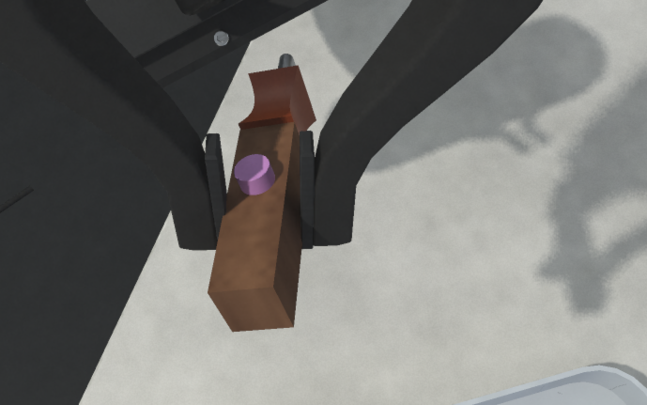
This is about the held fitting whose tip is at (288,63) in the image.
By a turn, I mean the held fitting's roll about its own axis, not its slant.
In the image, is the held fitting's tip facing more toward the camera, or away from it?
Away

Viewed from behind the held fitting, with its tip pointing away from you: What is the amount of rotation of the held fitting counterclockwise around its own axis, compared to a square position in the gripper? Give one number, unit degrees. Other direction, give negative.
+15.0
